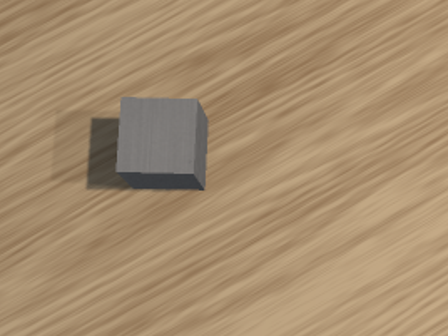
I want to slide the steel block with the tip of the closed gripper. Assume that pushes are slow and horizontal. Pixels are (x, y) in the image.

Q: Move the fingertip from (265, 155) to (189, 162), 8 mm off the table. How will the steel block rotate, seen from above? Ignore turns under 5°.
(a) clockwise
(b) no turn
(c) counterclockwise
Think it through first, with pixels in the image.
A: In the image, it goes mostly left.
The center of mass is at (164, 145).
The push's line passes below the center of mass.
Pushing left, below the center of mass, turns it clockwise.
Answer: a
